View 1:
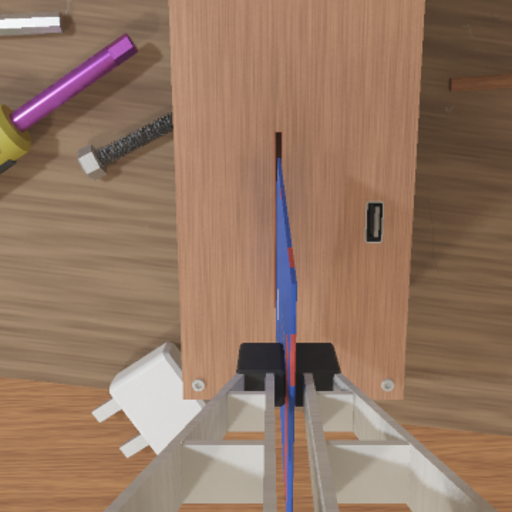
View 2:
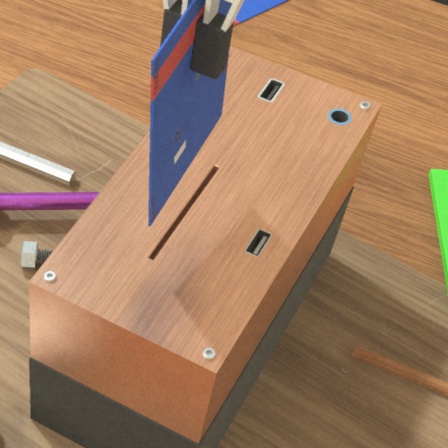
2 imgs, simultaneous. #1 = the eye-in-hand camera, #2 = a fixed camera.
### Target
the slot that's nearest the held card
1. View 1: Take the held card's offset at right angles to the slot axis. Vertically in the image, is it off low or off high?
Low
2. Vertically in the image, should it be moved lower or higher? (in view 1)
Higher
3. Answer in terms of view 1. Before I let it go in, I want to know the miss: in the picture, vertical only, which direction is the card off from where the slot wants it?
Down
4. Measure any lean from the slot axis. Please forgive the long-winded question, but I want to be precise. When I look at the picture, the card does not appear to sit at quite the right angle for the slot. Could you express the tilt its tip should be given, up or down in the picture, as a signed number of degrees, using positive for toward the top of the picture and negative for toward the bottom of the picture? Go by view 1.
-10°
